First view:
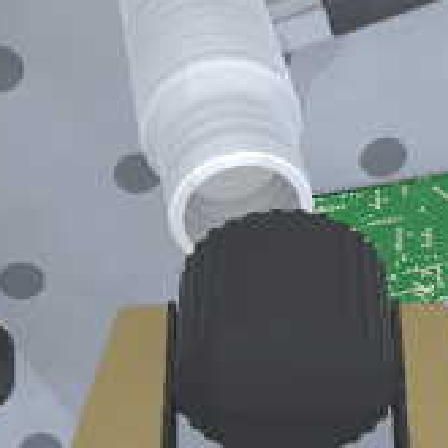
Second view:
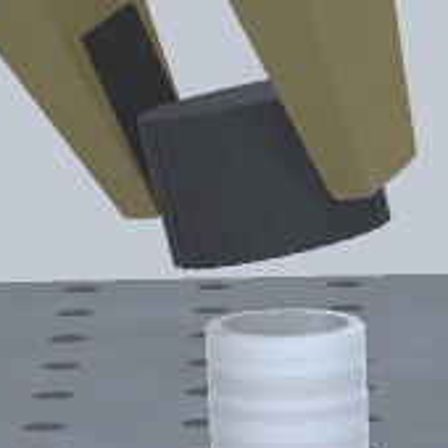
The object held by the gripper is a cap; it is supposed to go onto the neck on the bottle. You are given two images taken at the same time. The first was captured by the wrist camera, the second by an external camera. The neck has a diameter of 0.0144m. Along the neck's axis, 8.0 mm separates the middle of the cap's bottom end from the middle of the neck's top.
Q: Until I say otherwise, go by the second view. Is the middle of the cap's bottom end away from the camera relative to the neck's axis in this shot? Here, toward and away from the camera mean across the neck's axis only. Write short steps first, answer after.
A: The second view: leading end at [282, 241], neck at [284, 323]
The first view: leading end at [283, 284], neck at [242, 215]
Let g be the gap along the axis, d the offset away from the second view's camera, and s the offset to the right in the second view
s ≈ 0.1 mm
In the second view it looks 7.2 mm out along the axis: 0.98 g + 0.18 d = 7.2
In the first view it looks 7.4 mm out along the axis: 0.6 g - 0.67 d - 0.44 s = 7.4
Solving: g = 8.1 mm, d = -3.9 mm
Answer: No

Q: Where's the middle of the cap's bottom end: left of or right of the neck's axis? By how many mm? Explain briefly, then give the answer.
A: Leading end at [282, 241], neck at [284, 323]
Gap along the axis ≈ 8.0 mm
Pushed straight on, it lands at [286, 331]
Its miss has a component of 1.5 px right
Scale that way ≈ 11.16 px/mm
Offset = 1.5 / 11.16 = 0.1 mm
Answer: 0.1 mm right

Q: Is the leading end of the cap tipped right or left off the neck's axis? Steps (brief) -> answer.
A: Leading end at [282, 241]
10 mm back along its center line: [255, 129]
If it were straight, that would be at [277, 127]
The difference has a component of 21.9 px left
At about 11.44 px/mm, that's 21.9 / 11.44 = 1.9 mm
Its rear end leans asin(1.9 / 10) = 11° that way, so its leading end points right
Answer: Right
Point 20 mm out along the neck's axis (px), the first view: [275, 350]
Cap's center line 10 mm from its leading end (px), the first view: [284, 364]
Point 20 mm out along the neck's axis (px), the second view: [274, 99]
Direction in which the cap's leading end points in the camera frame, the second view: [0.19, 0.92, 0.34]
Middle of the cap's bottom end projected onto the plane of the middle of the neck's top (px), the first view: [270, 234]
